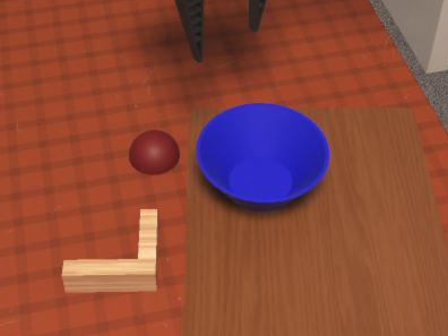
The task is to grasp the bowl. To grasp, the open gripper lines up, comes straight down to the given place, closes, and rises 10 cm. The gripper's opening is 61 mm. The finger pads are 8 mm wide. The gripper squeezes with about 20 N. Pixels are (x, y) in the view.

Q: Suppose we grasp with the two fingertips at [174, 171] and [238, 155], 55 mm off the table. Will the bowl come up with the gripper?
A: No.
